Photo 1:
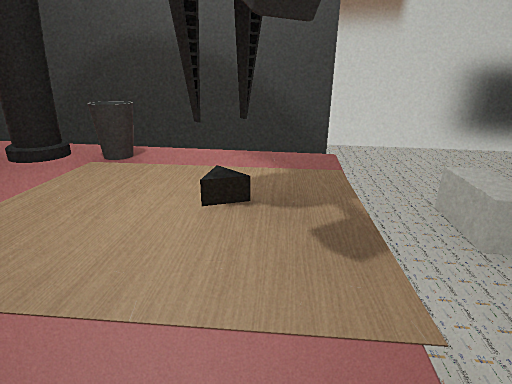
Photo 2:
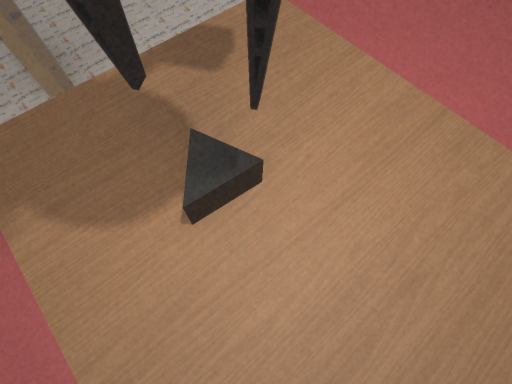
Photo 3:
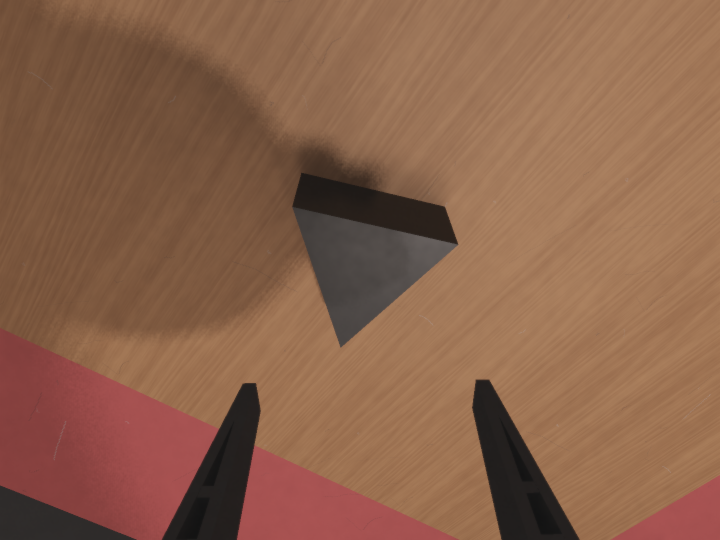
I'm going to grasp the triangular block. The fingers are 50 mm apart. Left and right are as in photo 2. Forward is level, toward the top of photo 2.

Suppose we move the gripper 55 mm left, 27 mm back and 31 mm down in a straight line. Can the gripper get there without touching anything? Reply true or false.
true
